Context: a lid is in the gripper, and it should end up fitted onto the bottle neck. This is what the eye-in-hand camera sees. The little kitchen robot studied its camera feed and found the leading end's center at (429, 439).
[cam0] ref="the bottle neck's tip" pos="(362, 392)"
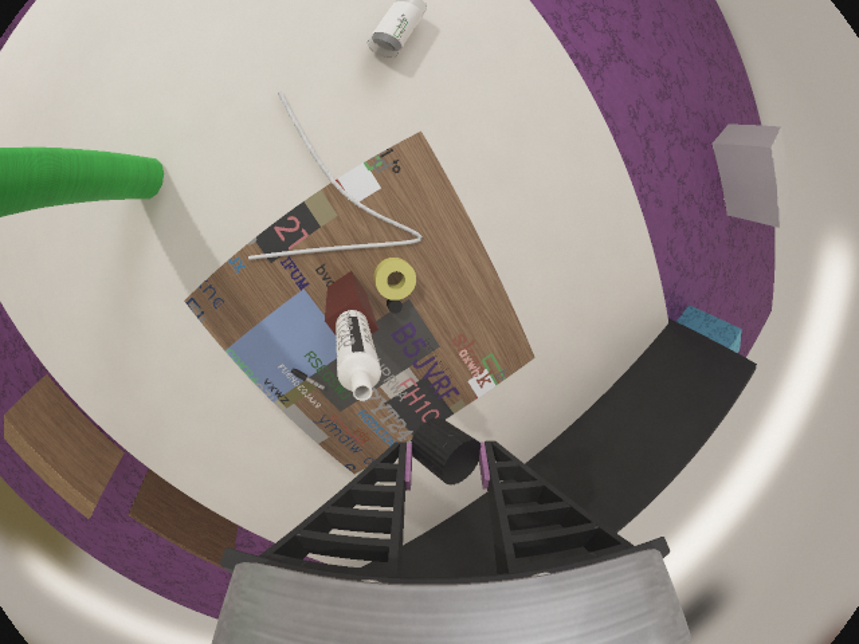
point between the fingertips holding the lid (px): (445, 447)
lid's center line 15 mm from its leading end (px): (458, 459)
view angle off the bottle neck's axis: 34°
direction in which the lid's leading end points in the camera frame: [-0.62, -0.21, 0.75]
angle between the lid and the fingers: 40°
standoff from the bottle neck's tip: 75.7 mm
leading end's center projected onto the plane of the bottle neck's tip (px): (392, 349)

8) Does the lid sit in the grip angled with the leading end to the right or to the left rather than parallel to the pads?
left

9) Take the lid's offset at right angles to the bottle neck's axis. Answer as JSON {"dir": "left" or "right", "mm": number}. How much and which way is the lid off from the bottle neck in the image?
{"dir": "right", "mm": 23.1}

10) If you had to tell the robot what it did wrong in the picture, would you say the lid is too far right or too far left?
I'd say it's too far right.

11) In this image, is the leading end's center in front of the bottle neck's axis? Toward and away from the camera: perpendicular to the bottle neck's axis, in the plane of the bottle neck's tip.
yes

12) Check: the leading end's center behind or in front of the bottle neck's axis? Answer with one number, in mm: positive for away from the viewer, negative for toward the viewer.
-23.1
